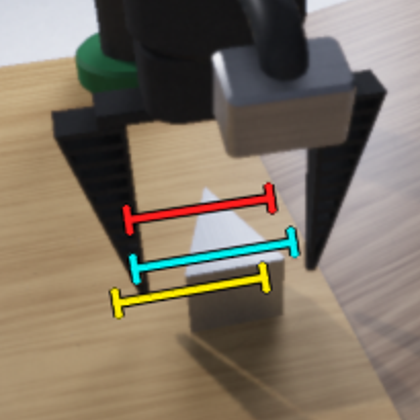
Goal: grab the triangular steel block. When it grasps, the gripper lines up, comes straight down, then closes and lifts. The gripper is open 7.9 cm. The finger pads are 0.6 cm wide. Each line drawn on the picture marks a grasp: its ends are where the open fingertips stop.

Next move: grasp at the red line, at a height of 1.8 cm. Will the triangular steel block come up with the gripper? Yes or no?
No
